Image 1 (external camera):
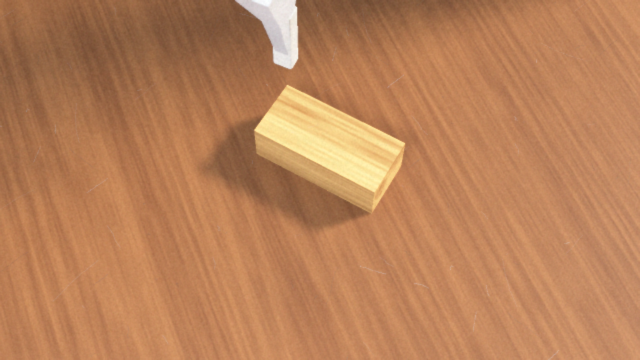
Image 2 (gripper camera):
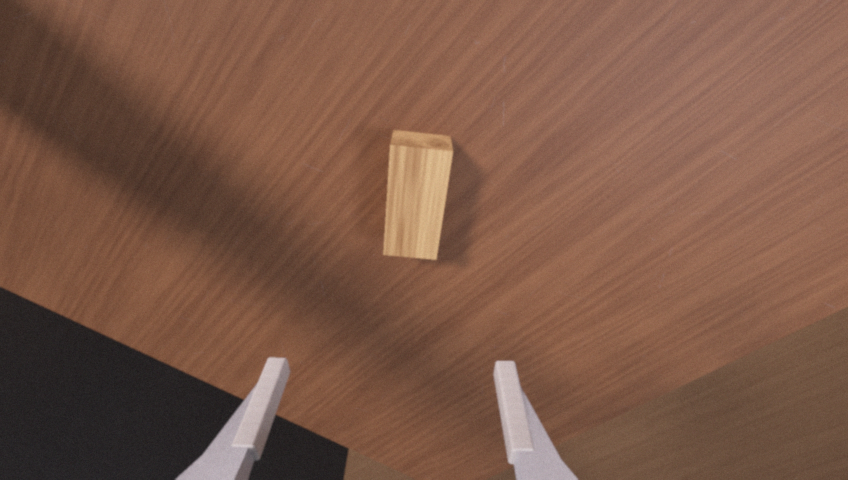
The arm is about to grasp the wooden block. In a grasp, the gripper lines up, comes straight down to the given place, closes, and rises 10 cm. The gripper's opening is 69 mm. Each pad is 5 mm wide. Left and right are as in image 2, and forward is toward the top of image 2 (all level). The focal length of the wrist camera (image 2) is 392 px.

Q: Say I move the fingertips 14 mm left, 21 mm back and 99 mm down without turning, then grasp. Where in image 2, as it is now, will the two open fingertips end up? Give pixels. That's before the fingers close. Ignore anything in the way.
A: [322, 248] and [442, 250]

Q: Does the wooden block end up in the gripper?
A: No

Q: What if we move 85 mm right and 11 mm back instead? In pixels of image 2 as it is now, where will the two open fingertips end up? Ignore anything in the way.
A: [538, 386] and [734, 389]

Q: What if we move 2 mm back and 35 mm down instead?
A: [316, 298] and [482, 300]
